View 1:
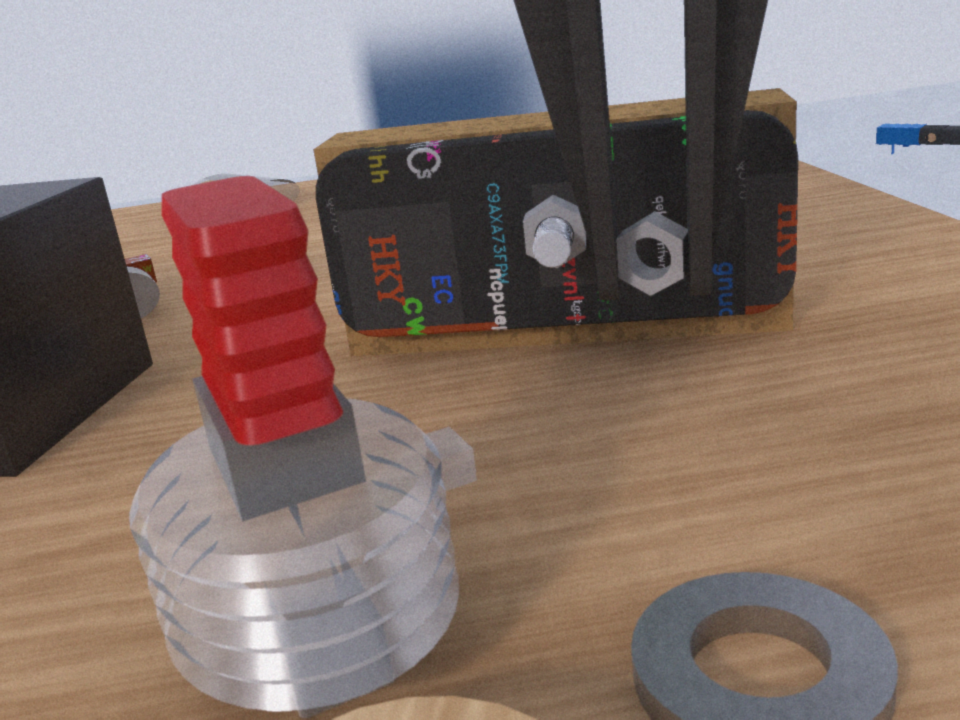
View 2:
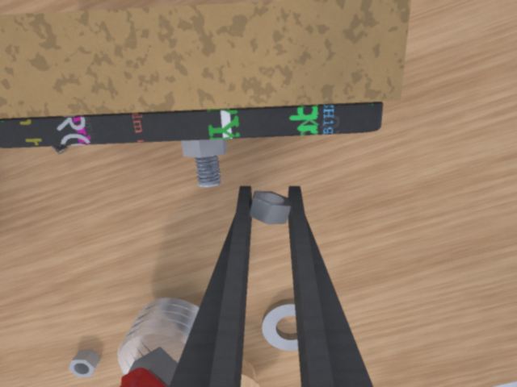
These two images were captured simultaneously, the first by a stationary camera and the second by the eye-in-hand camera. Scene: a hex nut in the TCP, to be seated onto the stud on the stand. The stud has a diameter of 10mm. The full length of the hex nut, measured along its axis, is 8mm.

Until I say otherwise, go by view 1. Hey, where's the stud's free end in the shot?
[551, 249]

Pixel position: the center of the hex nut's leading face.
[656, 248]

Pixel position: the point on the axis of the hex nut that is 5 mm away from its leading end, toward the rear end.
[652, 254]

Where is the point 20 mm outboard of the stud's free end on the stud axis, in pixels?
[547, 274]

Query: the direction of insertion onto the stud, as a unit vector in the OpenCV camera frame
[0.14, -0.40, 0.91]

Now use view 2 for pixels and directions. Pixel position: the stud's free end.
[209, 183]

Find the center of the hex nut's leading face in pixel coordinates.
[272, 197]

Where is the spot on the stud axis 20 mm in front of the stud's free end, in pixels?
[214, 226]

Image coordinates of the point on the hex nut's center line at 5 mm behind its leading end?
[269, 208]

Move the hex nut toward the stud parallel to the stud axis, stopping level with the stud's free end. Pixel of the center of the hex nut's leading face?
[271, 181]

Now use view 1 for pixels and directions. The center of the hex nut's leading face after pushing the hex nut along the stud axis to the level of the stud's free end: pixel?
[655, 239]

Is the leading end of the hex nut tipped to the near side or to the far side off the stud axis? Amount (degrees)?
2° to the near side

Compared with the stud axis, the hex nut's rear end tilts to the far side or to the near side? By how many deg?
2° to the far side

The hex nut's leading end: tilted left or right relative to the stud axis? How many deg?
15° right

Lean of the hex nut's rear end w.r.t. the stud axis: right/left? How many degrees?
15° left

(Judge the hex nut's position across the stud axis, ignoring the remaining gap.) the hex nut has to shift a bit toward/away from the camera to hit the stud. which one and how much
away, 2.5 mm

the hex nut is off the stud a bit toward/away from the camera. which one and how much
toward, 2.5 mm
